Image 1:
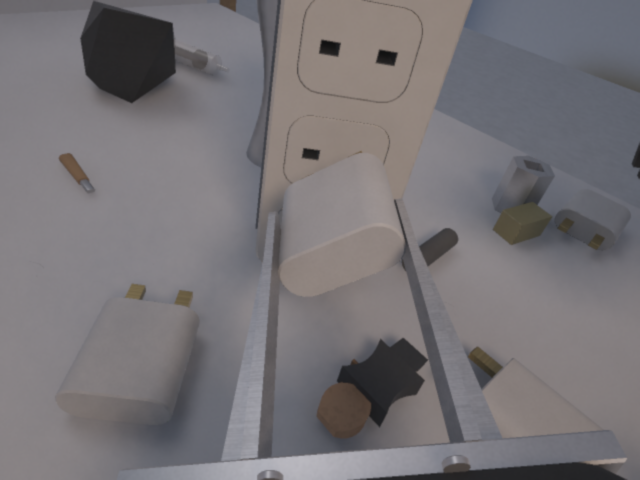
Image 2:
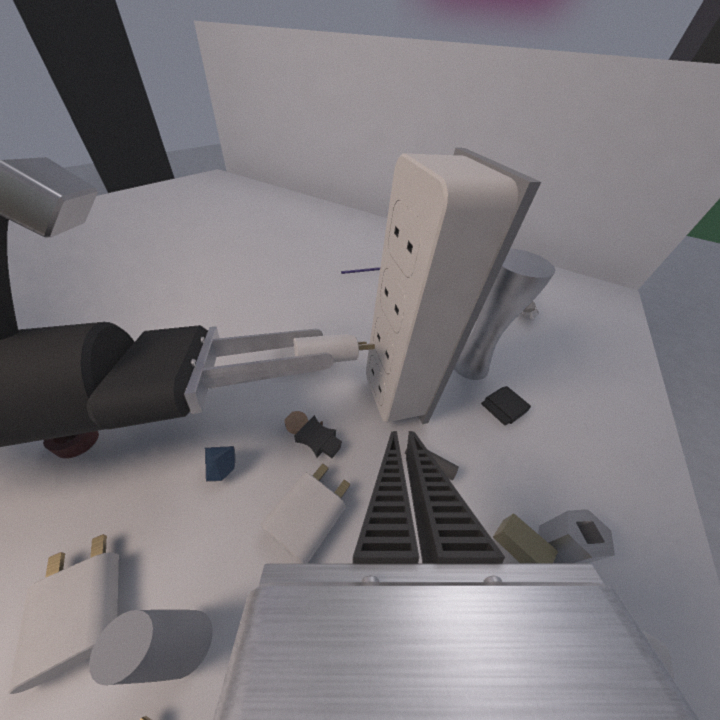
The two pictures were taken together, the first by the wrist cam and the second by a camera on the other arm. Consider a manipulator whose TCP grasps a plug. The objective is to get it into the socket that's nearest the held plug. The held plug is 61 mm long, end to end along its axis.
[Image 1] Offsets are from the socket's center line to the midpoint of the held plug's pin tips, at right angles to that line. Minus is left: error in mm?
-2 mm

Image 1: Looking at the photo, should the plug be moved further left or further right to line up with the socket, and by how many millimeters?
Further right, 2 mm

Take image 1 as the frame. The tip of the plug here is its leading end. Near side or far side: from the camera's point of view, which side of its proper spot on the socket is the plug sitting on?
Near side

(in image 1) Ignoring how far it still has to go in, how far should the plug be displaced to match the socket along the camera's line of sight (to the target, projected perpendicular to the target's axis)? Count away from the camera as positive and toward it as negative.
+2 mm

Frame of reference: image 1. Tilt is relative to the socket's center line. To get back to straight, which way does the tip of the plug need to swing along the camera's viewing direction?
Toward the camera

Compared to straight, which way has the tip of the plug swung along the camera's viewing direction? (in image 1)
Away from the camera

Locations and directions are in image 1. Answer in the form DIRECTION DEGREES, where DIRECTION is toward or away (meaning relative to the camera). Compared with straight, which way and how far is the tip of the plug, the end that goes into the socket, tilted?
away 2

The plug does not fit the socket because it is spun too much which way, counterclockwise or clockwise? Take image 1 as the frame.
counterclockwise

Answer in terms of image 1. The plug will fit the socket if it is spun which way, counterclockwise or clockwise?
clockwise

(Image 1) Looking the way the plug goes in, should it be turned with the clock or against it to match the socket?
With it

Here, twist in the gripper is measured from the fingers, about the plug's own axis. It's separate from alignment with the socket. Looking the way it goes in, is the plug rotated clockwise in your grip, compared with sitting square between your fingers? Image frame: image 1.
No

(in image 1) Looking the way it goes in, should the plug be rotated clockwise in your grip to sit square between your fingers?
Yes
